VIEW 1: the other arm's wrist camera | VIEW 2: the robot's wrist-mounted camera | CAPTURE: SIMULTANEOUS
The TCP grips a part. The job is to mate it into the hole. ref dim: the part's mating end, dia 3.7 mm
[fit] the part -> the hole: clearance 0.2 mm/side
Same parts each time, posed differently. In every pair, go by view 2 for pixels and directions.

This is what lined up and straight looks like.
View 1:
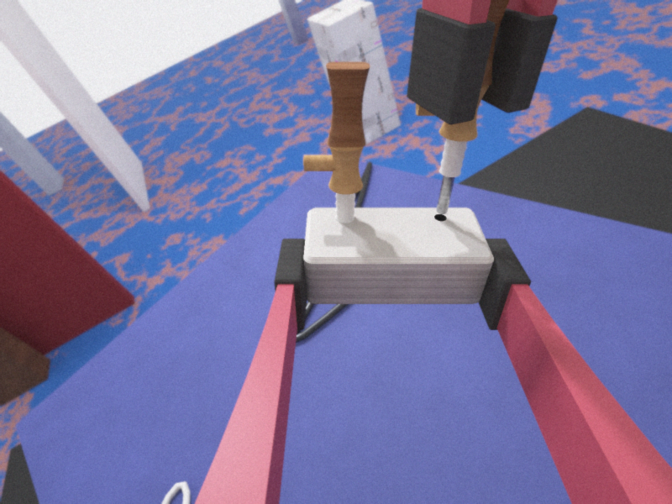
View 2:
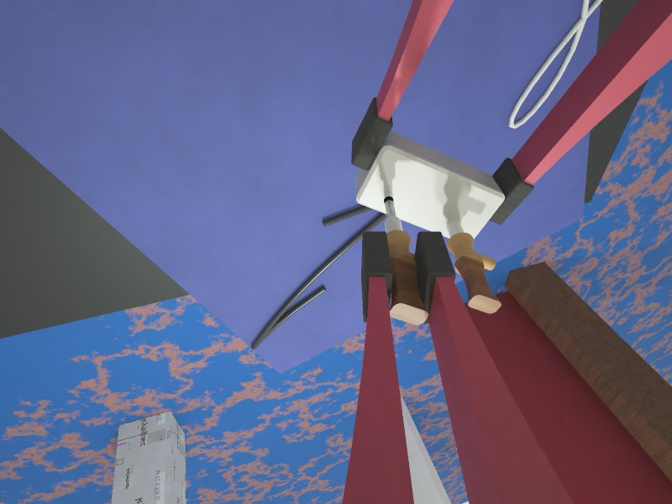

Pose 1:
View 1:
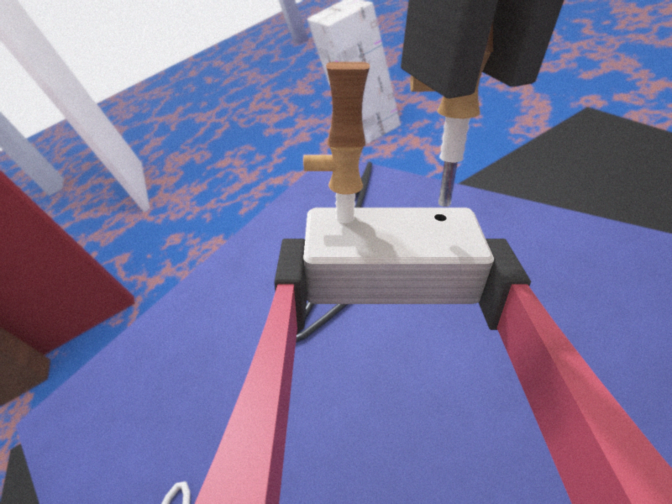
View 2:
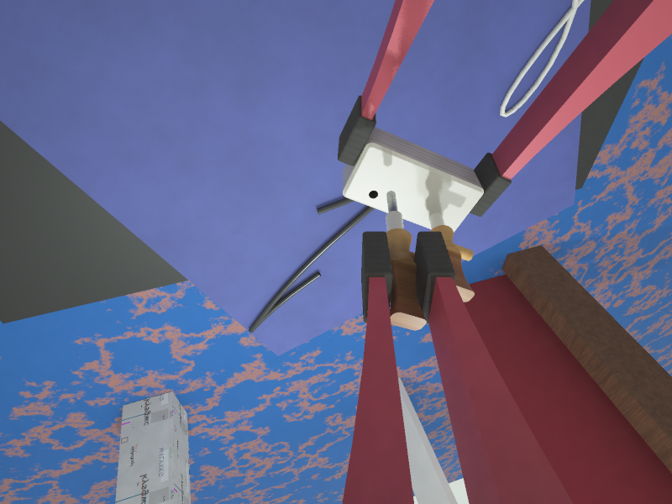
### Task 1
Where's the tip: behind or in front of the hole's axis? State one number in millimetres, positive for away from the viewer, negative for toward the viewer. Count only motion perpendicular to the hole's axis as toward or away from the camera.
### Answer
-6.1

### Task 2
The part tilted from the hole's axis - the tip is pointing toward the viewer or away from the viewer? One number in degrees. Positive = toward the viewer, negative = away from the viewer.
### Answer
5
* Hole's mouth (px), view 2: (373, 194)
